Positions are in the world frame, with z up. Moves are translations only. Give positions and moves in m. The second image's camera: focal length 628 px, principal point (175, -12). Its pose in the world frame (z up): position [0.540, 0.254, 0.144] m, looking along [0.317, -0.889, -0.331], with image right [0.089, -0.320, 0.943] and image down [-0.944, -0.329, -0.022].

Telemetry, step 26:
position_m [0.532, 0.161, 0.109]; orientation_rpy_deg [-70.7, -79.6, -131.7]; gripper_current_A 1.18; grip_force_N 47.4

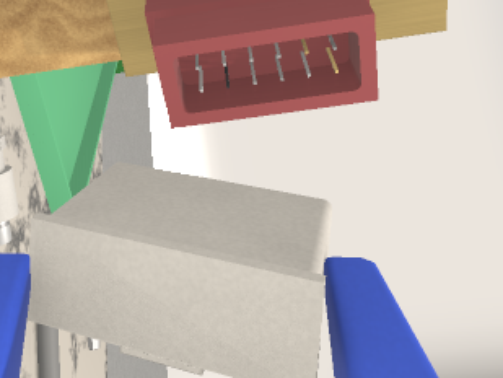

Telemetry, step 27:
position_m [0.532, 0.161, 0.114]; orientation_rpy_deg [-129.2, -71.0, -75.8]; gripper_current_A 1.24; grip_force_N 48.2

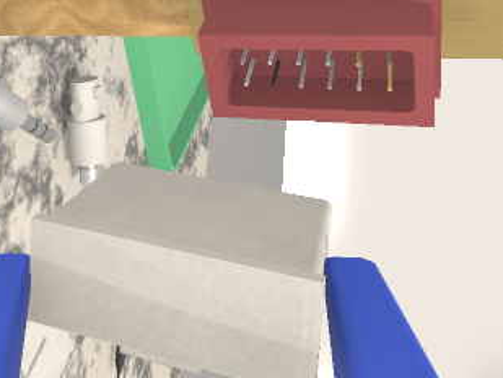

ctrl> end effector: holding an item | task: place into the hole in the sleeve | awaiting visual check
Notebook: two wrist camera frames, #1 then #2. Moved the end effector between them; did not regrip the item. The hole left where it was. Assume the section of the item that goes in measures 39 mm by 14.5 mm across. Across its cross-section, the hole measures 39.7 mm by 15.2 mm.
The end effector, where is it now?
[0.532, 0.161, 0.114]

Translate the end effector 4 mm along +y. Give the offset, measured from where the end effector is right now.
[0.000, 0.004, 0.000]
